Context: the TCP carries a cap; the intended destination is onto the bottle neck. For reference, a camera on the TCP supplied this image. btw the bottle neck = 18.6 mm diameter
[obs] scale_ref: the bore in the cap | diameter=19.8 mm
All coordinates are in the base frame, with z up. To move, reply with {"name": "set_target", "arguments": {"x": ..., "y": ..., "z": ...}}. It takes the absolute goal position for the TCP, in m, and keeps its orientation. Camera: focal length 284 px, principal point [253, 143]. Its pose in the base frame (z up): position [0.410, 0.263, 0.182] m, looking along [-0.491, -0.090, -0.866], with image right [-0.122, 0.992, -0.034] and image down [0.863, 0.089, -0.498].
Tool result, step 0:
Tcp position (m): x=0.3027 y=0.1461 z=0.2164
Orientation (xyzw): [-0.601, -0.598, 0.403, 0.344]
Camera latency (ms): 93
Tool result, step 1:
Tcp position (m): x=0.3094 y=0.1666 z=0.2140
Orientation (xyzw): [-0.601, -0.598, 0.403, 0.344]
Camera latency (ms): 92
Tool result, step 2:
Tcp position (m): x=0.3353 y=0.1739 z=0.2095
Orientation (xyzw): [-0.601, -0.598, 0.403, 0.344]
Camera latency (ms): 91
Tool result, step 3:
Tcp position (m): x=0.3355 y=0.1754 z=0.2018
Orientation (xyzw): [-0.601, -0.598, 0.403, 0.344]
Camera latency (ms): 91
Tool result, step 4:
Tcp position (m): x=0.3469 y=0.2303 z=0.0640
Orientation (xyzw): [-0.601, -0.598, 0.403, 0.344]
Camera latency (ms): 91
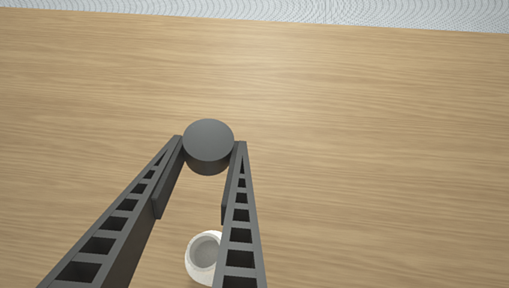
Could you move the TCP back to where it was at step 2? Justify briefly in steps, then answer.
Now at x=0.3469 y=0.2303 z=0.0640
Move by x=-0.0116 y=-0.0564 z=0.1455
x: 0.3469 - 0.0116 = 0.3353
y: 0.2303 - 0.0564 = 0.1739
z: 0.0640 + 0.1455 = 0.2095
Final answer: {"name": "set_target", "arguments": {"x": 0.3353, "y": 0.1739, "z": 0.2095}}
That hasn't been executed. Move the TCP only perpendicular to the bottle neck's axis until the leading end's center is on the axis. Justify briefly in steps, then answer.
Now at x=0.3469 y=0.2303 z=0.0640
Move by x=0.0392 y=0.0011 z=0.0000
x: 0.3469 + 0.0392 = 0.3861
y: 0.2303 + 0.0011 = 0.2314
z: 0.0640 + 0.0000 = 0.0640
Final answer: {"name": "set_target", "arguments": {"x": 0.3861, "y": 0.2314, "z": 0.0640}}
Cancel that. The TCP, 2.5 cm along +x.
{"name": "set_target", "arguments": {"x": 0.3719, "y": 0.2303, "z": 0.0640}}
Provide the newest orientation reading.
[-0.601, -0.598, 0.403, 0.344]
